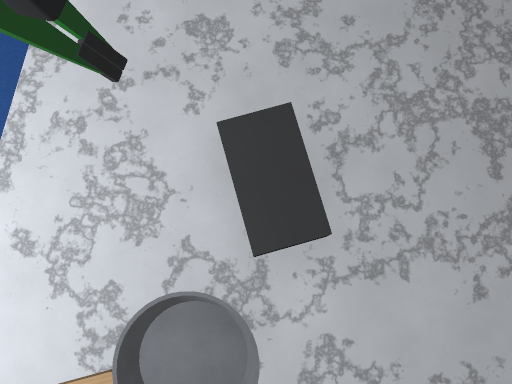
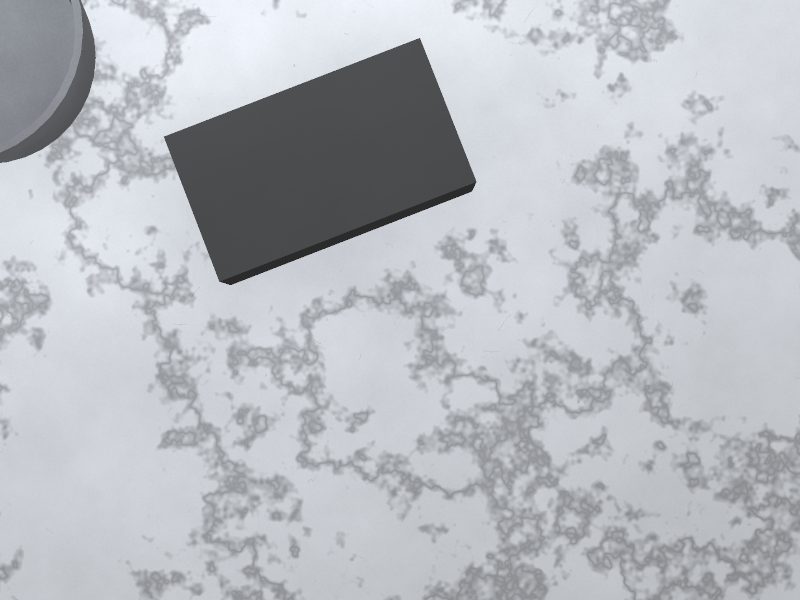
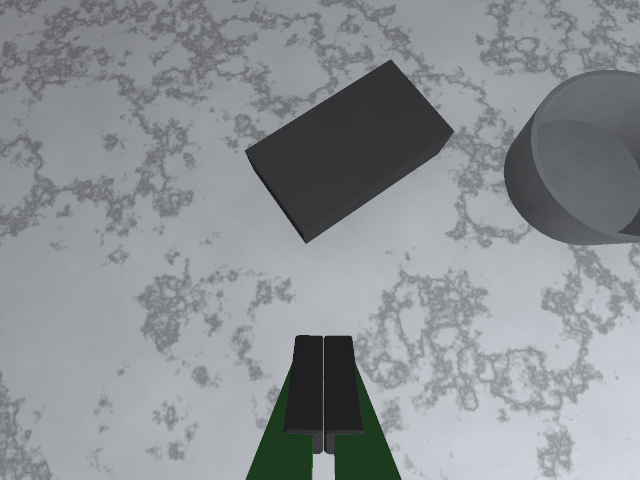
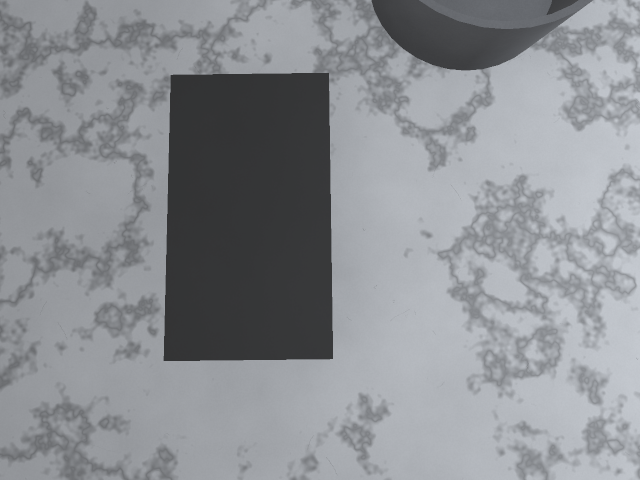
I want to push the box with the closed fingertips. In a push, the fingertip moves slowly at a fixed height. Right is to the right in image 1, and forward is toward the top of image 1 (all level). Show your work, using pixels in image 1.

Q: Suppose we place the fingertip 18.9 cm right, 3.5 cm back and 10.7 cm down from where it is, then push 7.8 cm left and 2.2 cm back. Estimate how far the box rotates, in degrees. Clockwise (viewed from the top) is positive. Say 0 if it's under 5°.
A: Center of mass: [272, 180]
Path: [355, 156] to [272, 179]
Looking along the push, its line passes 0.1 cm right of the center of mass.
That leaves almost no lever to turn it.
Answer: 0
